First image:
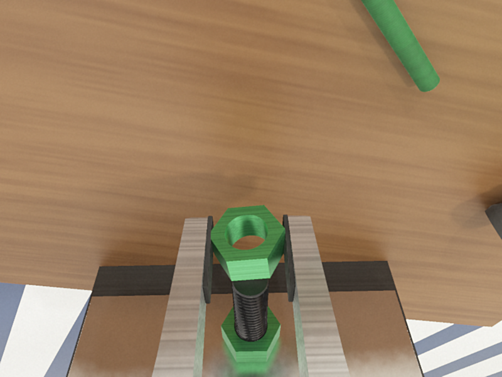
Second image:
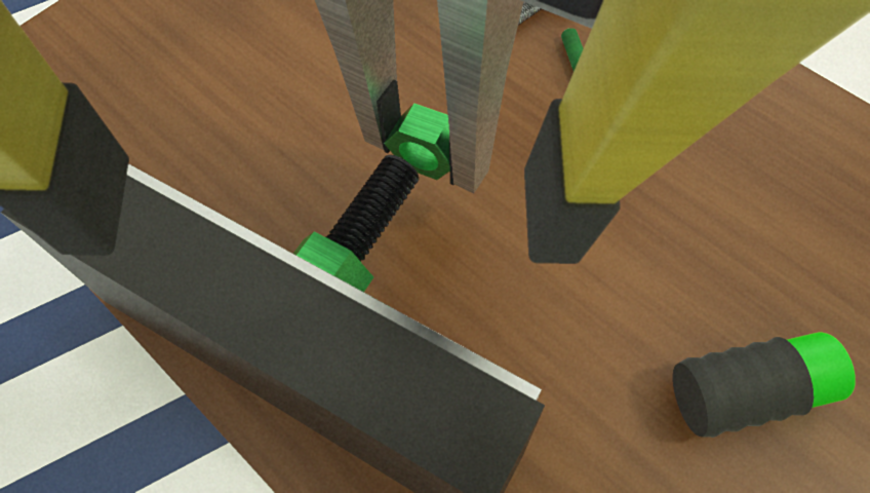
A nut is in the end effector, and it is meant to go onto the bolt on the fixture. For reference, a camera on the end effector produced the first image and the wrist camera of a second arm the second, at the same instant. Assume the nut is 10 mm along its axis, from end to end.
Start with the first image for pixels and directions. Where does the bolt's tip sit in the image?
(250, 279)

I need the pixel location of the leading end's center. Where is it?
(250, 252)

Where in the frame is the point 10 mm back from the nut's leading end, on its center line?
(246, 232)

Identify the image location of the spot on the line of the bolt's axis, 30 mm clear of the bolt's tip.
(249, 217)

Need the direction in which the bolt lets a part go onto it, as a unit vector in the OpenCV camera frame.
[0.01, 0.71, 0.71]

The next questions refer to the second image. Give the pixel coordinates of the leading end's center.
(418, 156)

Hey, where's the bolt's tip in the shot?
(401, 168)

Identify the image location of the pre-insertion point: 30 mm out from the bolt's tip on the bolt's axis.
(455, 92)

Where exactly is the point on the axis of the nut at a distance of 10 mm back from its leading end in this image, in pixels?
(432, 130)

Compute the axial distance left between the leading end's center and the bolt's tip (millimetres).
8

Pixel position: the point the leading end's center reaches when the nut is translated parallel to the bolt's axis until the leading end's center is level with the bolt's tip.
(403, 177)

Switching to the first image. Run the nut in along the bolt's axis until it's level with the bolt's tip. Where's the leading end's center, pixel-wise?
(250, 266)

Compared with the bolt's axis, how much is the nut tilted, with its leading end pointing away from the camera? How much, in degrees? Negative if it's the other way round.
0.3

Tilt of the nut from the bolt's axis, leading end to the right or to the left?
Right

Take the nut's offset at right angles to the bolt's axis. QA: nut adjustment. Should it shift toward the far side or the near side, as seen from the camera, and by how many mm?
Near side, 5 mm

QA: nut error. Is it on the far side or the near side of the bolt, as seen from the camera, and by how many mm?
Far side, 5 mm

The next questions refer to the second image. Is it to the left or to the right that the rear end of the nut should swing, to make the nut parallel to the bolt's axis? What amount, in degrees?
5.7° right

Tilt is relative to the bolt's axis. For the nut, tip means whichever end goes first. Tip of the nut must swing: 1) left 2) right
1
